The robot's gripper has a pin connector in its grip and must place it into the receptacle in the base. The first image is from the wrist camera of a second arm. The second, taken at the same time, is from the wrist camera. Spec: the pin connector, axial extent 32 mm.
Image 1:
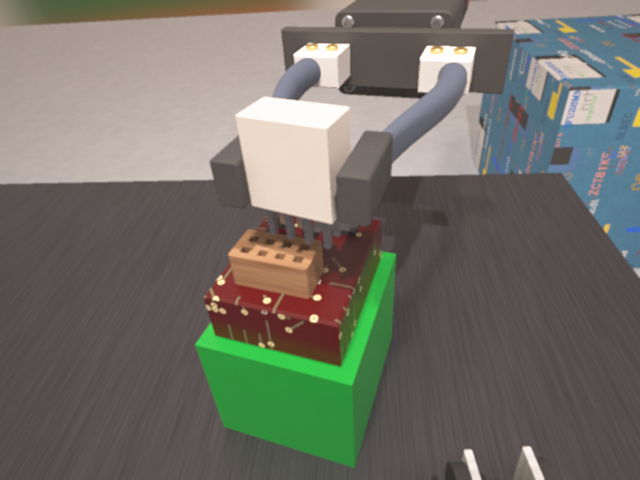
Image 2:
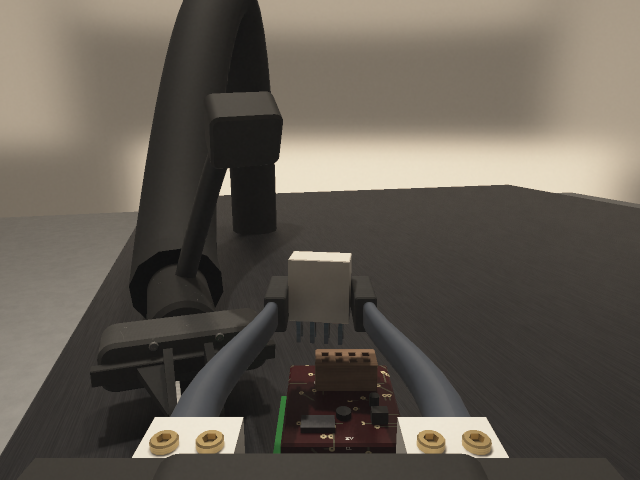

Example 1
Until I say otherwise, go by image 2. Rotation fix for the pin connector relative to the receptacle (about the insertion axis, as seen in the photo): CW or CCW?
CCW

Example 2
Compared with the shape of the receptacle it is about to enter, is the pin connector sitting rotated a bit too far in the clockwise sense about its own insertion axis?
Yes

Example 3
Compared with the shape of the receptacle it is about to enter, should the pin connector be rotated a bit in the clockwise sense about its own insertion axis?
No

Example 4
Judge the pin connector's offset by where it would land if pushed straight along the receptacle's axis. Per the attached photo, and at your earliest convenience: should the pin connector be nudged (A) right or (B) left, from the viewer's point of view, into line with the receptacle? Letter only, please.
A

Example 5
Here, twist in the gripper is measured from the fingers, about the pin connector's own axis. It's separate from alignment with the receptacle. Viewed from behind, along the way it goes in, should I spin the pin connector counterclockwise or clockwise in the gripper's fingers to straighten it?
counterclockwise
